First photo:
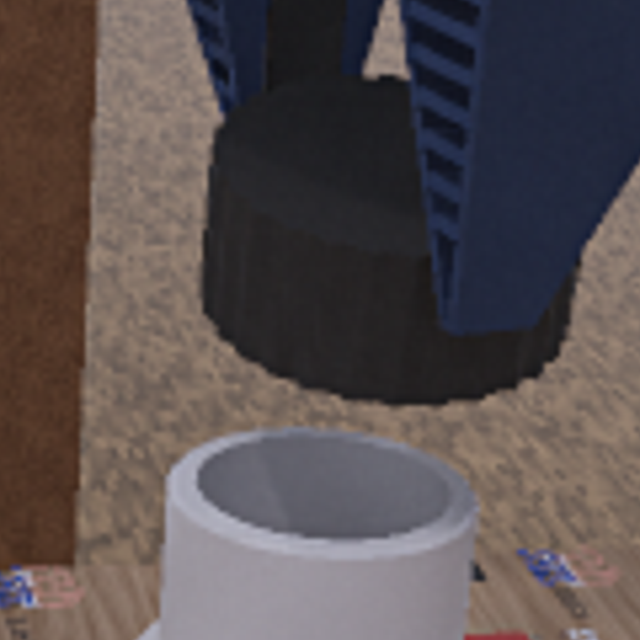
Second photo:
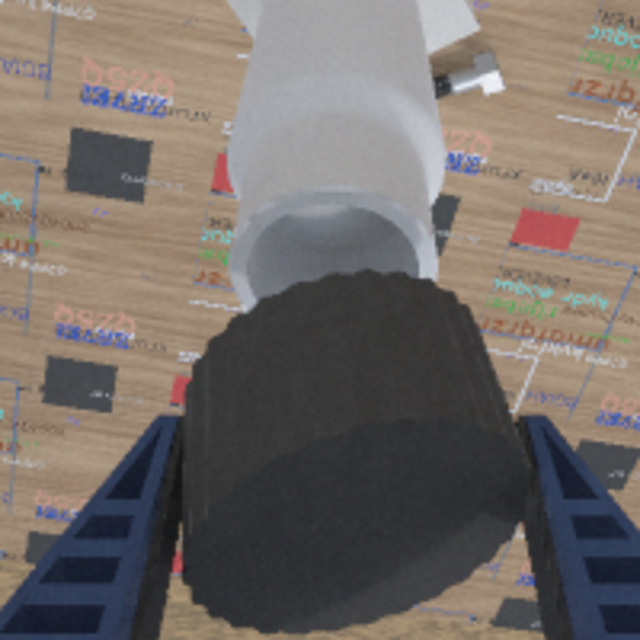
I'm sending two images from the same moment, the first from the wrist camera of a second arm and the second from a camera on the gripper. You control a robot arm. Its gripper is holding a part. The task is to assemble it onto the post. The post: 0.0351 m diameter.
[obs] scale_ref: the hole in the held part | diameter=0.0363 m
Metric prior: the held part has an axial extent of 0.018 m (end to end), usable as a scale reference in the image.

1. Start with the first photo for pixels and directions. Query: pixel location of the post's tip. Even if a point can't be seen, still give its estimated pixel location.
(323, 485)
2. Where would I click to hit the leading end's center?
(383, 304)
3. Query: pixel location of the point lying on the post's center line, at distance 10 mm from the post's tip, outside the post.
(330, 403)
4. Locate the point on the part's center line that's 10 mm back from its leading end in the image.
(394, 224)
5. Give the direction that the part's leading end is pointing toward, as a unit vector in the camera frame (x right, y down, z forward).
[-0.08, 0.82, 0.56]
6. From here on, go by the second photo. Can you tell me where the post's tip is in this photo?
(333, 272)
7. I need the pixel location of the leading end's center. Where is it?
(338, 377)
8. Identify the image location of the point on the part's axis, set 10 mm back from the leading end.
(352, 459)
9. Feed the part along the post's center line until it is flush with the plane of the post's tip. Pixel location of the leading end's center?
(340, 250)
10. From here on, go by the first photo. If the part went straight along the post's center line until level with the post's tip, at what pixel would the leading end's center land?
(366, 485)
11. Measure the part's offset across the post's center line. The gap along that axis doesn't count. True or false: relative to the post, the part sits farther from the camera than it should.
True
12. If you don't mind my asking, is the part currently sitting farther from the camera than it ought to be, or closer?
farther
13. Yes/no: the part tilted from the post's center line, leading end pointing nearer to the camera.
No
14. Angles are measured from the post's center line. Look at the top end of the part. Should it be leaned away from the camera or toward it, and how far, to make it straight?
Away from the camera, 11 degrees
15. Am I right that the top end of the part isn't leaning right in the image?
No
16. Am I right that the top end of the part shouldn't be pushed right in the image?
Yes
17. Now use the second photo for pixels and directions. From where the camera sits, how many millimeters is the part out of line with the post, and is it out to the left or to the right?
1 mm, to the right
